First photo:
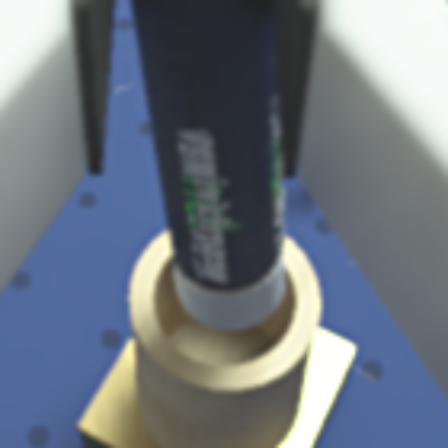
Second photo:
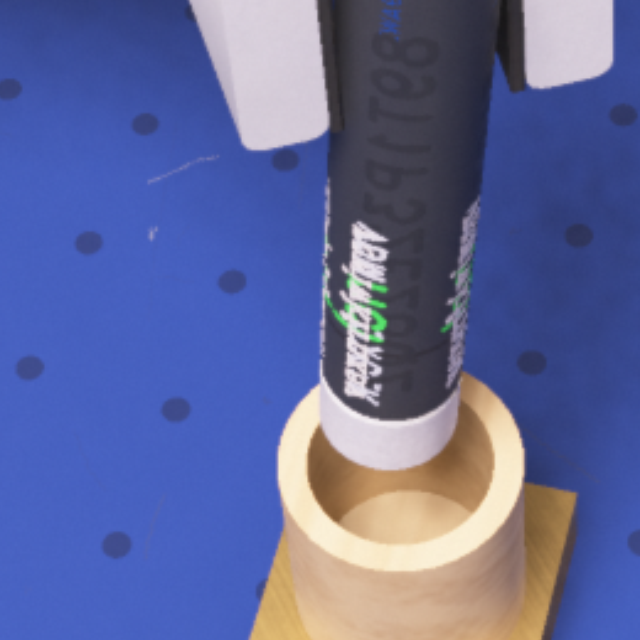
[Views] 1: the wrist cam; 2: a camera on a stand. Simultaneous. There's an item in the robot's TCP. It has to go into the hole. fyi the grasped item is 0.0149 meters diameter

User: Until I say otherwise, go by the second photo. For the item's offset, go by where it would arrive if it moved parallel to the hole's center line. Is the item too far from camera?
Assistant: Yes
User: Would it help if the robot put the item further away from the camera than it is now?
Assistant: No
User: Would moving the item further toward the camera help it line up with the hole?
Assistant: Yes
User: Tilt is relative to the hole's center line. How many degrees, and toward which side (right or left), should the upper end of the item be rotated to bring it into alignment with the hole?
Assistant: 5° to the left
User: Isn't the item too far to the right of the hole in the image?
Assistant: No
